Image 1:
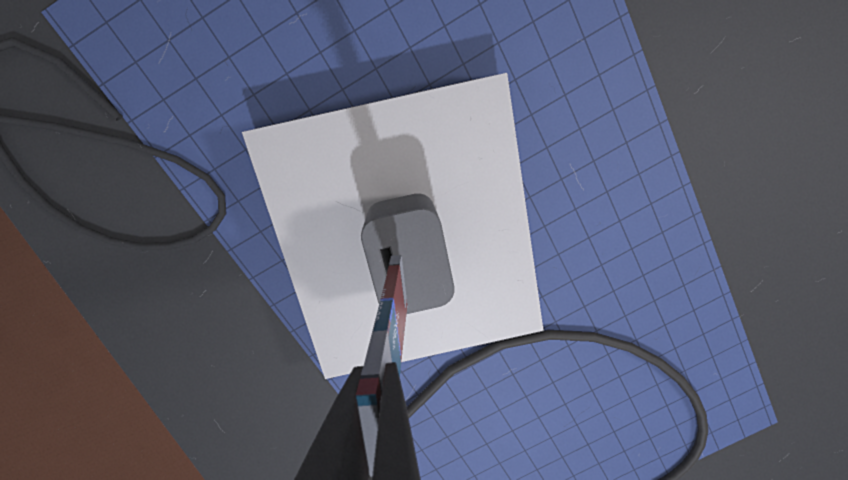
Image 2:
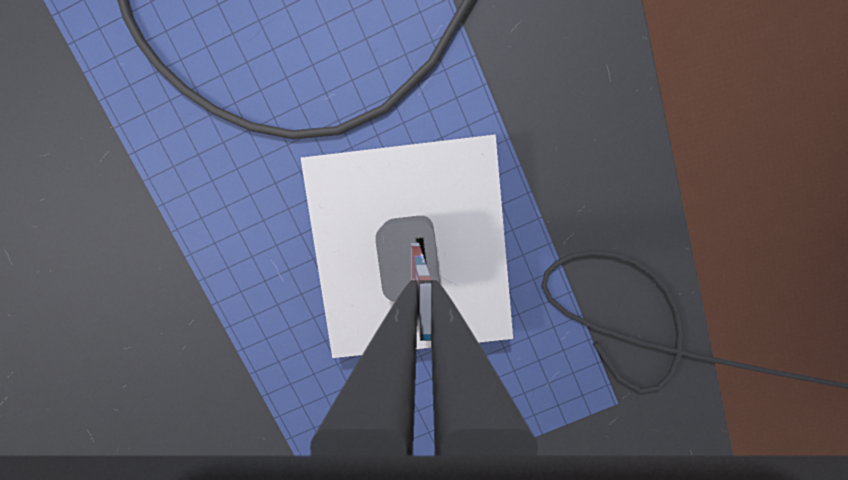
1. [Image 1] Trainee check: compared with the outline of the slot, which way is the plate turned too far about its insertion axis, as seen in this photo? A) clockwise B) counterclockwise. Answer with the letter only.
A

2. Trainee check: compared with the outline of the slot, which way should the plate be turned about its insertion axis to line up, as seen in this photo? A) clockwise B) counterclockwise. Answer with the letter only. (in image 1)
B

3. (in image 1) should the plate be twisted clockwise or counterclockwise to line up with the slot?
counterclockwise

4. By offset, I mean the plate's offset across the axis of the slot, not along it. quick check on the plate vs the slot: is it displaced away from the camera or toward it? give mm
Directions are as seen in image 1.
toward the camera, 1 mm

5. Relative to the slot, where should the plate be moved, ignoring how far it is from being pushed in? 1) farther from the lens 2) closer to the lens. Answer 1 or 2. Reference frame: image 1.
1

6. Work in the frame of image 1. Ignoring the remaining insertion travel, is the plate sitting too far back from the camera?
No.

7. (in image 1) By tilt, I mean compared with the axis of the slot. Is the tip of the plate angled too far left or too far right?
Too far right

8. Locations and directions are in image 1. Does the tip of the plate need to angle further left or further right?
Further left

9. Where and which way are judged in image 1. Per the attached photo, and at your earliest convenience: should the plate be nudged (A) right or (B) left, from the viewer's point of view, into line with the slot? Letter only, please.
B

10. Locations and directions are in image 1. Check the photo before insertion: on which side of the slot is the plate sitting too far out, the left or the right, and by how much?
The right, 4 mm
